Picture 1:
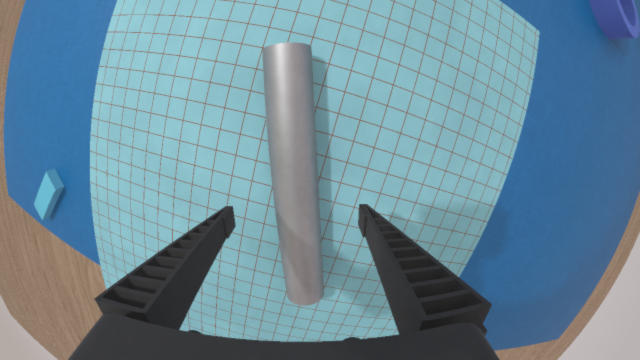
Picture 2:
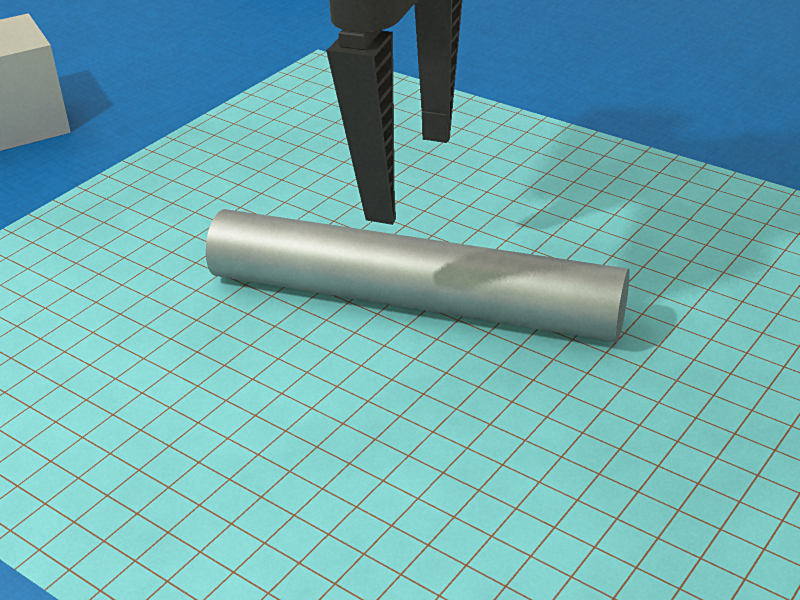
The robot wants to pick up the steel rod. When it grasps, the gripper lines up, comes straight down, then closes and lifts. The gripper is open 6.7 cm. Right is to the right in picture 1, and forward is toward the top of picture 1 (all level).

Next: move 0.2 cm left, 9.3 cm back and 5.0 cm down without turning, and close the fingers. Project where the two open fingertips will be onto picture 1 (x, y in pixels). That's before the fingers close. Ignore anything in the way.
(263, 288) and (340, 287)

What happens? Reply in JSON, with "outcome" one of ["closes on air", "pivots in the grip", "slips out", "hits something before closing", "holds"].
{"outcome": "pivots in the grip"}
